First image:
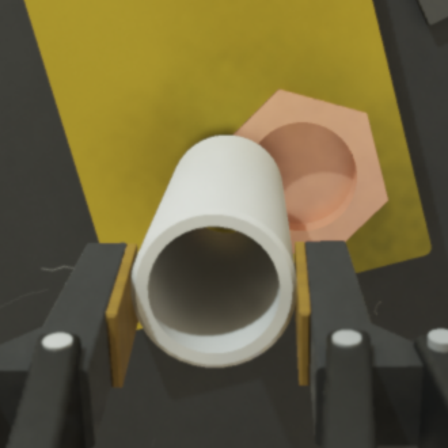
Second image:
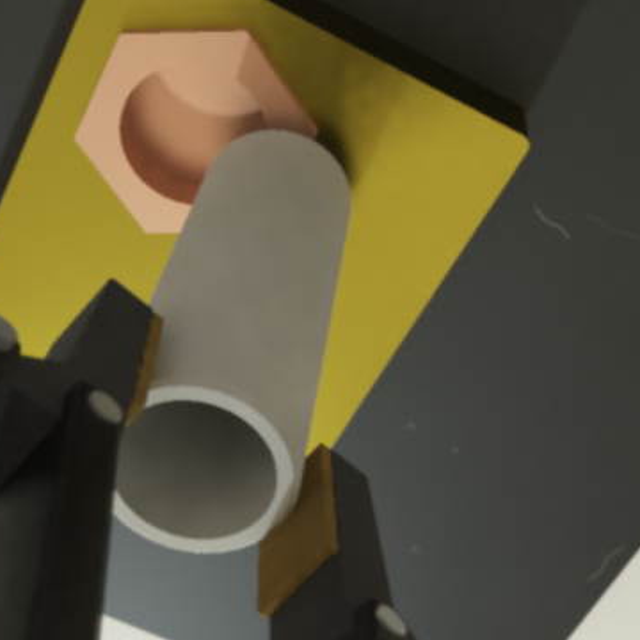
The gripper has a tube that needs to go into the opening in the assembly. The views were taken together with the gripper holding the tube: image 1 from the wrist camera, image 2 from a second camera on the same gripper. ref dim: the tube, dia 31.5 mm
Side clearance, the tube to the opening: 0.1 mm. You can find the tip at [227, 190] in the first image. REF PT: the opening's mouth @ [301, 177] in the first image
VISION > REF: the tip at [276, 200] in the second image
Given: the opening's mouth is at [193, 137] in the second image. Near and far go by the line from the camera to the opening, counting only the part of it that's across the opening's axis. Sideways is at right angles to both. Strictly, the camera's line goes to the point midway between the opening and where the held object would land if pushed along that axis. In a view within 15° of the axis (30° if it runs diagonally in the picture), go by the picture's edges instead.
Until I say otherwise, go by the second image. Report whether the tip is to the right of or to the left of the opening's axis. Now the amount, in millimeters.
right, 20.9 mm
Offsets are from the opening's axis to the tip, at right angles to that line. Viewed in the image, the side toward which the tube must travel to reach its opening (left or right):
Left
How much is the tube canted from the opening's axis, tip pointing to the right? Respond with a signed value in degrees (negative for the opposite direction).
0
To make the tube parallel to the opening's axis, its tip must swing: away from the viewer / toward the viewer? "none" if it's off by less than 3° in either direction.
none
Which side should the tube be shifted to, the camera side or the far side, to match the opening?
The camera side, 4.9 mm.
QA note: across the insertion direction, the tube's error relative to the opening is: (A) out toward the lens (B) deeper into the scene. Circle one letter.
B
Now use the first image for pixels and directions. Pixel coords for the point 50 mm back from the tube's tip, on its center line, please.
[221, 232]
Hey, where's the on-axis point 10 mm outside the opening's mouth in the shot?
[303, 183]
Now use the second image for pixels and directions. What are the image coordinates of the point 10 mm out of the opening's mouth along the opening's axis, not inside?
[184, 156]
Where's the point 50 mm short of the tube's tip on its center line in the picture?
[240, 316]
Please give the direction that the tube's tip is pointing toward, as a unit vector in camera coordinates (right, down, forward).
[0.12, -0.49, 0.86]
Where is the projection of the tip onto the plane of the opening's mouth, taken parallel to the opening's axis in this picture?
[279, 192]
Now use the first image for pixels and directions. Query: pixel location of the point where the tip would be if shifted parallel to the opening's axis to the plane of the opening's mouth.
[228, 187]
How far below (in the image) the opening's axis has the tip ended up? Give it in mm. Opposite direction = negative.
3.0
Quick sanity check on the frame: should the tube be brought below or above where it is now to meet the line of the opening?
Above
